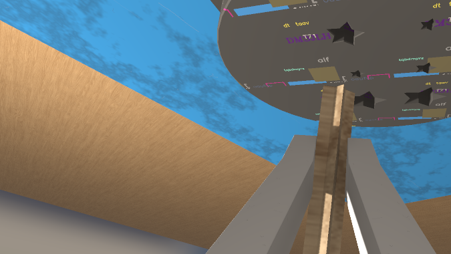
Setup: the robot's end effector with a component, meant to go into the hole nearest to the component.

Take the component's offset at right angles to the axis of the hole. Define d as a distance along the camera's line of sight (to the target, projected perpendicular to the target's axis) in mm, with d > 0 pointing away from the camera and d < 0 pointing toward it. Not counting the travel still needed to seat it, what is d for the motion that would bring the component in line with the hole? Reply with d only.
-5.6

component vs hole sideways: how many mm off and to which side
1.9 mm, left

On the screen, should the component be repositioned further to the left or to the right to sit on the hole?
It should be repositioned further to the right.

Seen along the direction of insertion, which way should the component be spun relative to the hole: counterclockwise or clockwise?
It should be spun counterclockwise.

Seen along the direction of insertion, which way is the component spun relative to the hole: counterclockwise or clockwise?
It's spun clockwise.

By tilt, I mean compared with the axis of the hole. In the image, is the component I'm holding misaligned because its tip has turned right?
Yes
